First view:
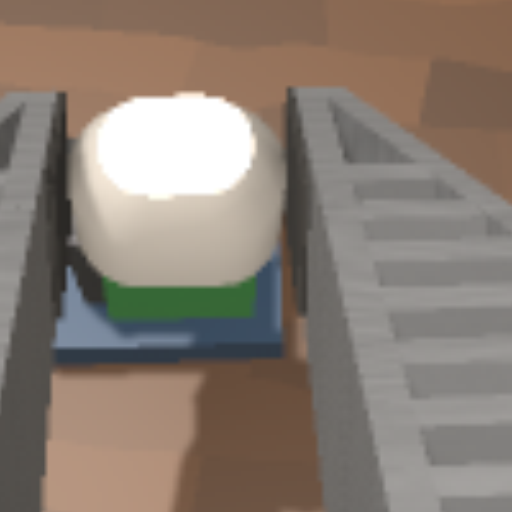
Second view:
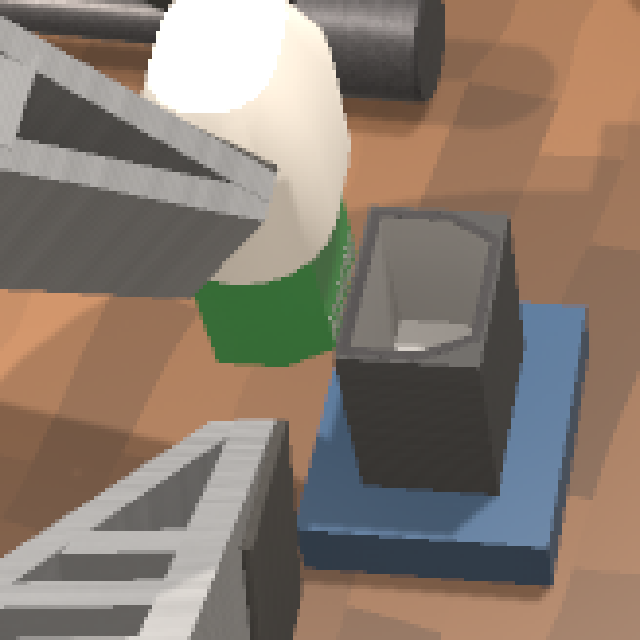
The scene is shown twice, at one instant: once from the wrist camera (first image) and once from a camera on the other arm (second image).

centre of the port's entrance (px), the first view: [144, 188]
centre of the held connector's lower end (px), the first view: [180, 274]
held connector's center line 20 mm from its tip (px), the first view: [178, 201]
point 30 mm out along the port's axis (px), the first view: [112, 63]
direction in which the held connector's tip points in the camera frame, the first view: [0.03, 0.45, 0.89]
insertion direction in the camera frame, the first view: [0.10, 0.44, 0.89]
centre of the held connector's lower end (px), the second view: [290, 297]
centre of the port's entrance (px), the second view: [423, 284]
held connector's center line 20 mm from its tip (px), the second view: [248, 153]
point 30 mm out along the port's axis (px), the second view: [381, 39]
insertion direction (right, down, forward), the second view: [0.06, 0.59, 0.80]
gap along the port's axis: 2.0 mm
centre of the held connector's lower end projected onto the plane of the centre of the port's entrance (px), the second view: [294, 312]
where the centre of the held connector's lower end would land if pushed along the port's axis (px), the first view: [182, 280]
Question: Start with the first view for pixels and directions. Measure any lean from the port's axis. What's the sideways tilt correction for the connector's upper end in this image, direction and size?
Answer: Left, 3.7°
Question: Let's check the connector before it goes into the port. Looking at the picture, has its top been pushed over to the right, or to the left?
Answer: Right
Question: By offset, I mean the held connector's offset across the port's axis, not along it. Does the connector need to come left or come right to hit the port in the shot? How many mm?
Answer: Left, 1.7 mm
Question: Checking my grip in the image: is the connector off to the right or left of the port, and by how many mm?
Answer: Right, 1.7 mm
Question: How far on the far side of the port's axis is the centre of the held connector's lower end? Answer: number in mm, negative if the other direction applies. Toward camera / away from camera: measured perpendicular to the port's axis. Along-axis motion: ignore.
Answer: -11.8
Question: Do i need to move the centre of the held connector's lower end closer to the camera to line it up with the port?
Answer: no
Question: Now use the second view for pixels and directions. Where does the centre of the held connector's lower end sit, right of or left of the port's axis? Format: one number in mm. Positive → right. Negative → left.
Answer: -11.9
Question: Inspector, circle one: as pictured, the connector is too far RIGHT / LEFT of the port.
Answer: Left
